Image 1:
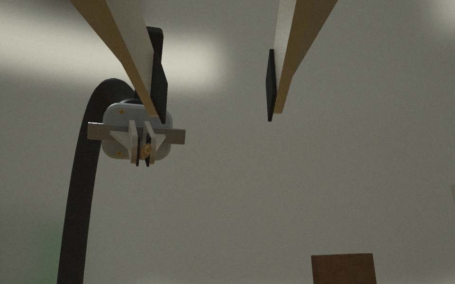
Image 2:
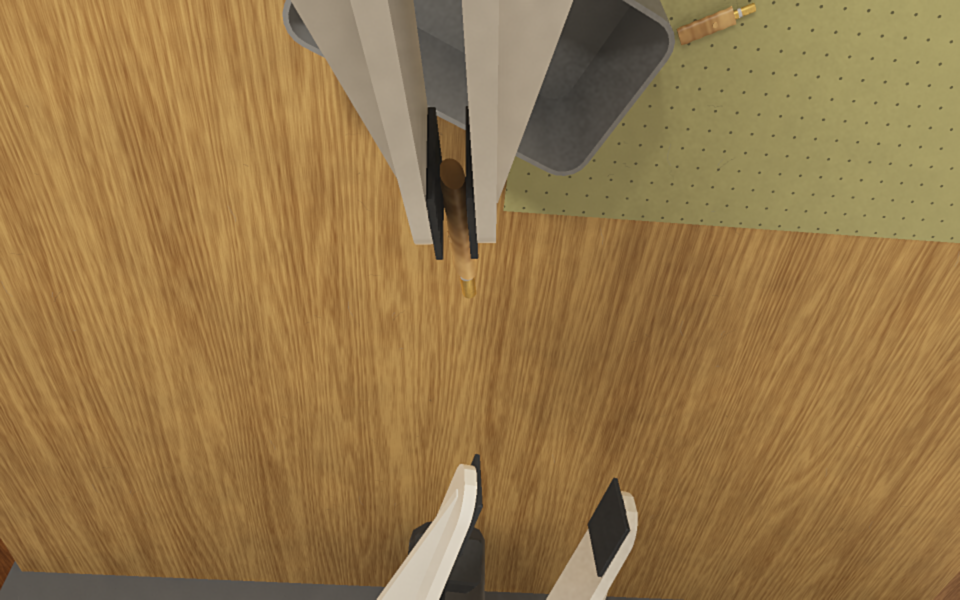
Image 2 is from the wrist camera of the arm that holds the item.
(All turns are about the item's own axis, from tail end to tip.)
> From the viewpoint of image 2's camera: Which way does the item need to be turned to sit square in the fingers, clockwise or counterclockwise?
Clockwise
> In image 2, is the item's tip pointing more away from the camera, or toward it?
Away
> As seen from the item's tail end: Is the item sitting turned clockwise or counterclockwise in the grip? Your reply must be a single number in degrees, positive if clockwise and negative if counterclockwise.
-13
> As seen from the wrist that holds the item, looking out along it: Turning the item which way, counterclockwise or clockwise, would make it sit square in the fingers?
Clockwise
